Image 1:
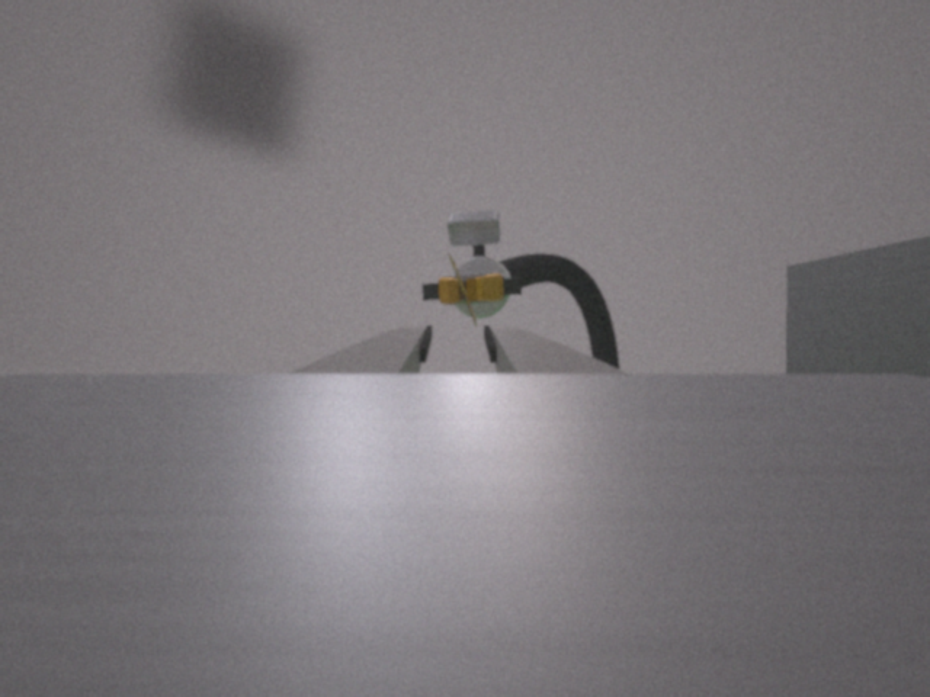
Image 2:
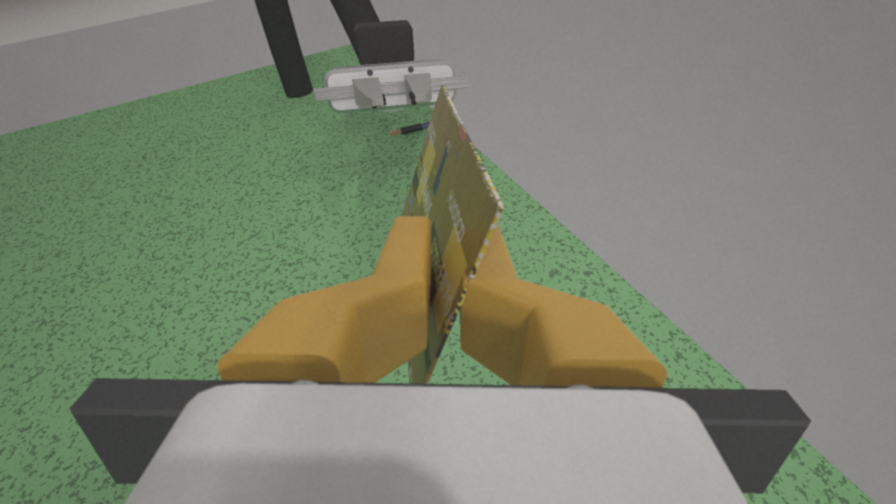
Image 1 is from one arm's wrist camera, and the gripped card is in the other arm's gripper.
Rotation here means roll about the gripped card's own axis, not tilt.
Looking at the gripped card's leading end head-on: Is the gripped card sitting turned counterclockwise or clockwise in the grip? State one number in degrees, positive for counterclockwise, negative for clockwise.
17
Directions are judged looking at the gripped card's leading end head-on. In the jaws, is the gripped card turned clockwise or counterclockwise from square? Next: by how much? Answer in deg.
counterclockwise, 17°
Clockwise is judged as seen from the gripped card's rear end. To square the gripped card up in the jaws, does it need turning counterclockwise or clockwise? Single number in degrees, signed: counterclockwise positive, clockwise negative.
17
